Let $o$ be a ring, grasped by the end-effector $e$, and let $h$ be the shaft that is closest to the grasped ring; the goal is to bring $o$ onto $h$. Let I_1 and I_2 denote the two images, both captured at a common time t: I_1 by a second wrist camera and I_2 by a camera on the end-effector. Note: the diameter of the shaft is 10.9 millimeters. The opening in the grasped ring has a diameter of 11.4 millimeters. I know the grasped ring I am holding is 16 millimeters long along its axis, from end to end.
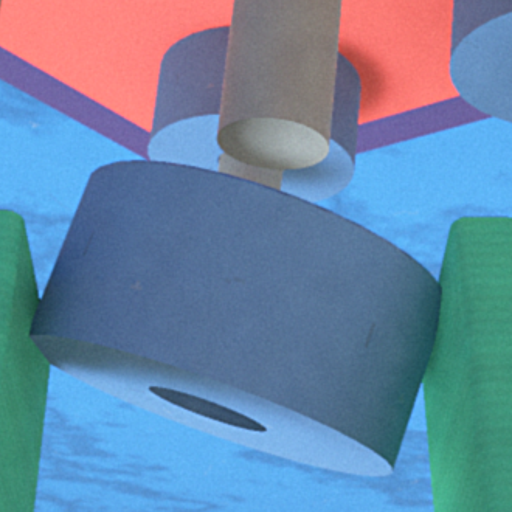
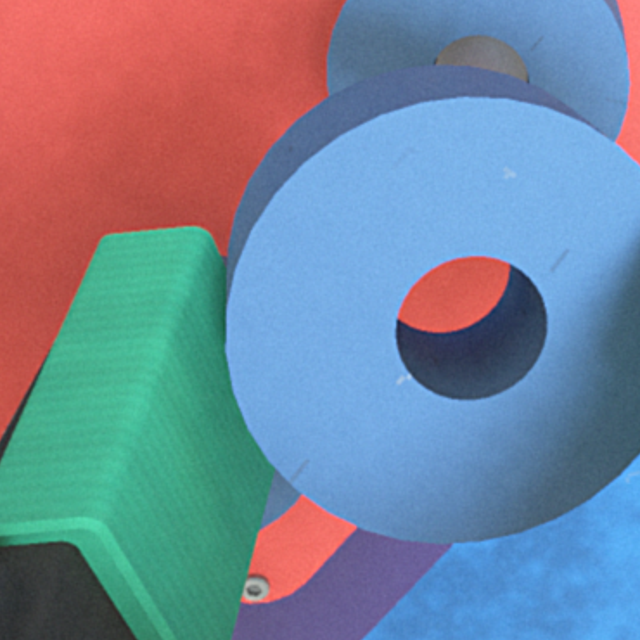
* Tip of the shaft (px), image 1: (272, 144)
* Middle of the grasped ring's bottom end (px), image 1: (266, 246)
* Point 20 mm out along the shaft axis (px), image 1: (251, 340)
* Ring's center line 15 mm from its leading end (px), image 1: (212, 396)
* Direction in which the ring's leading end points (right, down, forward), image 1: [0.33, -0.92, 0.21]
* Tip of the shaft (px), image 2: (455, 203)
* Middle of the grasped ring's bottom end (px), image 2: (443, 268)
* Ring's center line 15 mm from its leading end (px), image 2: (470, 323)
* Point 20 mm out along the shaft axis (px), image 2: (437, 297)
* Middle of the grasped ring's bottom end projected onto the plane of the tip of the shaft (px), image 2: (453, 218)
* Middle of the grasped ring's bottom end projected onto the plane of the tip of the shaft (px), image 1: (278, 138)
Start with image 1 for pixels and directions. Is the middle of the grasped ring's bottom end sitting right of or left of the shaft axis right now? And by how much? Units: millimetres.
0 mm
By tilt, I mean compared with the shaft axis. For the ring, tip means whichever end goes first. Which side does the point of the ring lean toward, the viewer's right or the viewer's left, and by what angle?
The viewer's right, 13°
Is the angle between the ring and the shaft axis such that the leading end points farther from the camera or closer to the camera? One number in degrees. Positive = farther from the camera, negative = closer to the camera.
-6
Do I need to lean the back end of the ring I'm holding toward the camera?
Yes.
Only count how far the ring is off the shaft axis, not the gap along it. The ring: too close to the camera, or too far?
Too close
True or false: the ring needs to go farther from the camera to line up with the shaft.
True
